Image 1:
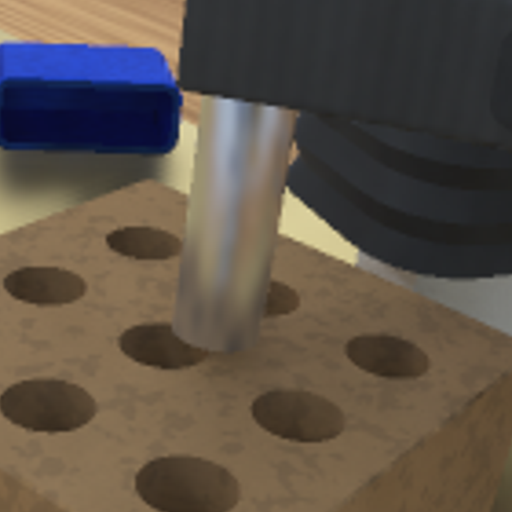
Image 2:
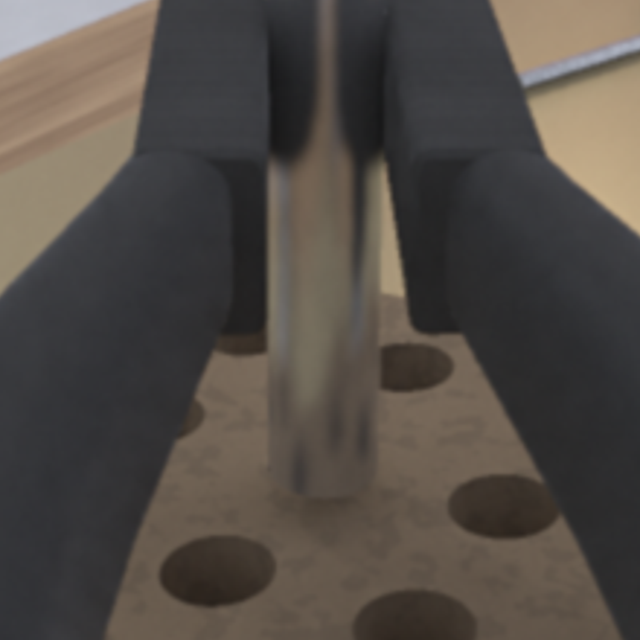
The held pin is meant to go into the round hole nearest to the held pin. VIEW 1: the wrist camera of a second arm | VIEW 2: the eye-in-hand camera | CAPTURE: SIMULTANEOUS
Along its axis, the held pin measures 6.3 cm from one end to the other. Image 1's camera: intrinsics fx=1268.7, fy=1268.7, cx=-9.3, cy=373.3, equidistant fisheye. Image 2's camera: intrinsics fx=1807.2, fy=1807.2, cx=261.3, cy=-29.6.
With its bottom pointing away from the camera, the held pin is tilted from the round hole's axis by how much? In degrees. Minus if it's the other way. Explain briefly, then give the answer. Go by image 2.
If it were straight, the held pin would be seen about 57° from end-on
It's seen about 57° from end-on
Its rear end leans 57 - 57 = 0°
Answer: 0
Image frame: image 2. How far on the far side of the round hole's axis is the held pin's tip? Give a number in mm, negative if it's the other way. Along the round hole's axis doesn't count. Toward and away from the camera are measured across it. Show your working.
Image 2: bottom at (323, 466), round hole at (319, 459)
Image 1: bottom at (215, 331), round hole at (163, 345)
Let g be the gap along the axis, d the offset away from image 2's camera, and s the offset to the right in image 2
s ≈ 0.3 mm
In image 2 it looks -0.7 mm out along the axis: 0.85 g + 0.53 d = -0.7
In image 1 it looks 5.8 mm across the axis (right is positive): -0.99 d + 0.11 s = 5.8
Solving: g = 2.8 mm, d = -5.8 mm
Answer: -5.8
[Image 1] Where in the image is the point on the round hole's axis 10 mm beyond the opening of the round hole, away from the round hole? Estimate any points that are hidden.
(172, 268)
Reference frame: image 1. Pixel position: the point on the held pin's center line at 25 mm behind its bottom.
(247, 122)
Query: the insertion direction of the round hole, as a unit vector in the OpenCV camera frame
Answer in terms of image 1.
[-0.03, 0.85, 0.53]
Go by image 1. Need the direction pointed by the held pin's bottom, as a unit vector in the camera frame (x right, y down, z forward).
[-0.06, 0.88, 0.47]
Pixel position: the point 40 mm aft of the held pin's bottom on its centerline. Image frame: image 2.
(326, 68)
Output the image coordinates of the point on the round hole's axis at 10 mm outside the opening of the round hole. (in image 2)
(313, 368)
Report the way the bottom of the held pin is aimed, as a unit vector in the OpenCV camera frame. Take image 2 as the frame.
[0.00, 0.95, 0.31]
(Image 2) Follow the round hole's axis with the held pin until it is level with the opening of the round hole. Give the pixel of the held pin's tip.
(324, 492)
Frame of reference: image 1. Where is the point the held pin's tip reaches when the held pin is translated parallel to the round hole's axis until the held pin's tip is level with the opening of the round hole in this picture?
(212, 352)
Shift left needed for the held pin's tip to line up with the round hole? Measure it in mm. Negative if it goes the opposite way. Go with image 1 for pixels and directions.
5.8
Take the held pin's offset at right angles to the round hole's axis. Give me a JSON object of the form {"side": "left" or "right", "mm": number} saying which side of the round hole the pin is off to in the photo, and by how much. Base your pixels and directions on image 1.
{"side": "right", "mm": 5.8}
